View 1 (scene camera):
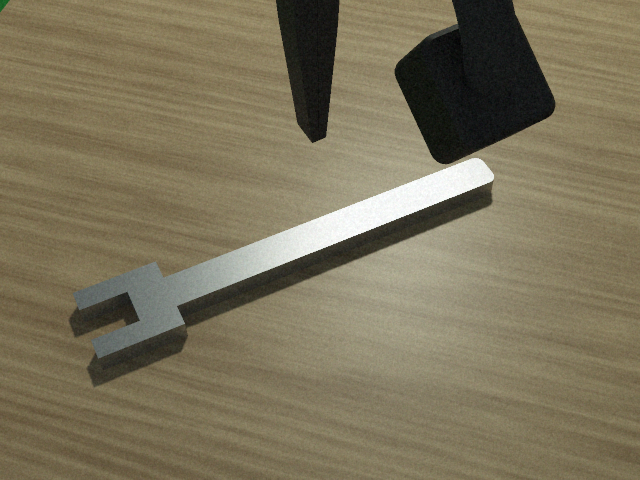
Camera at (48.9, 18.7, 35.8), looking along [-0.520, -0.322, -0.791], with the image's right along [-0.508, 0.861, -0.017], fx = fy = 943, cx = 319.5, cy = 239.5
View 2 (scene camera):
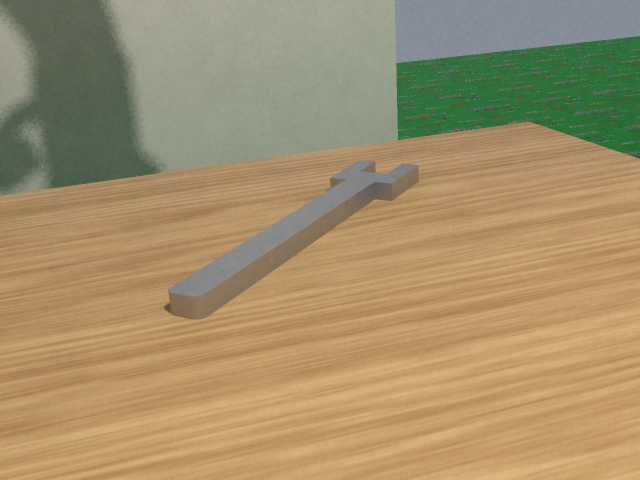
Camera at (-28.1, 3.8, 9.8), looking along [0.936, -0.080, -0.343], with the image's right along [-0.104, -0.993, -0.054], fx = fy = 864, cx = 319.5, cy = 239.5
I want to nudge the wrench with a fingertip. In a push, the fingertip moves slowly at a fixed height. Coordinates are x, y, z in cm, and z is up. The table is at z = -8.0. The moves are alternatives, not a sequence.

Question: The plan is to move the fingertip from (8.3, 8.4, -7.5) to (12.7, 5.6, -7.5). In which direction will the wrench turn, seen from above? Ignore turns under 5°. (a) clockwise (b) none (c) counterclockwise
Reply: b

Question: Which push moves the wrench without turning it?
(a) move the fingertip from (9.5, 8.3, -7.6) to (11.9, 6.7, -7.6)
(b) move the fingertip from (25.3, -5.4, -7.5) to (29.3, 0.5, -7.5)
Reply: (a)

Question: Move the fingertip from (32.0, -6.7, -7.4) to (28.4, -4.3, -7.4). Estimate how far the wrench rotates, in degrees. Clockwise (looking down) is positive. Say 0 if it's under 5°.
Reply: 0

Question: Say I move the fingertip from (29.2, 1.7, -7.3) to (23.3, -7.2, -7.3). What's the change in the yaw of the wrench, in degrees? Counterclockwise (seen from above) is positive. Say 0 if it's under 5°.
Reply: -28

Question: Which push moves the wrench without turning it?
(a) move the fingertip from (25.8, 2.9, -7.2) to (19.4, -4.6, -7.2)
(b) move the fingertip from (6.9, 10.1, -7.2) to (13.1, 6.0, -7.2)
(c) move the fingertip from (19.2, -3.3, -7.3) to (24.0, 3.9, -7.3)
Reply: (b)

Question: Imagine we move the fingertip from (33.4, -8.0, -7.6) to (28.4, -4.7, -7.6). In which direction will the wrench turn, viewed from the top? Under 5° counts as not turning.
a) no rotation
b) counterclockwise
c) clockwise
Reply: a

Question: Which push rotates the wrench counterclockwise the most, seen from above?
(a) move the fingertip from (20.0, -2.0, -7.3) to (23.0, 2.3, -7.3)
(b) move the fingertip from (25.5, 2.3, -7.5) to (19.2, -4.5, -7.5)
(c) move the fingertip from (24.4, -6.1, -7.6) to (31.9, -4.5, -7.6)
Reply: (c)

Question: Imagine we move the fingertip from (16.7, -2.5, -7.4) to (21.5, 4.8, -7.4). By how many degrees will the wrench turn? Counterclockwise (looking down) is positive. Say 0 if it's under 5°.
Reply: -25
